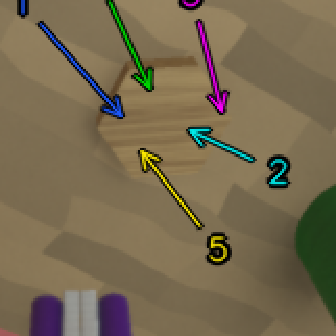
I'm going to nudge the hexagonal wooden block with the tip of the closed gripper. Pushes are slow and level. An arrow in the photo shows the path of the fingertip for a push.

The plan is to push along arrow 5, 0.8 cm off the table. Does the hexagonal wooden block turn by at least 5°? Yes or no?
Yes
